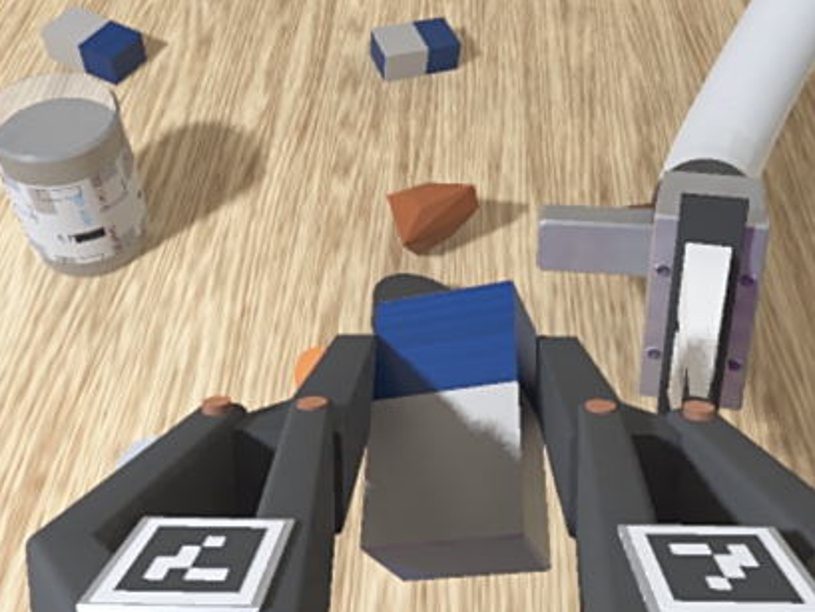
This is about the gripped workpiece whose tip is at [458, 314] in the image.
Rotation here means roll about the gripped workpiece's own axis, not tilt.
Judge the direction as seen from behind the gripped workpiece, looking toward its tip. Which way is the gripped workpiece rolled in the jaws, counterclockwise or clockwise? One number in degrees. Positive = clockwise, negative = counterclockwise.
-18
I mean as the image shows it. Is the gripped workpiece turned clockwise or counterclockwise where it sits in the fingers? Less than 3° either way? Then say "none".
counterclockwise
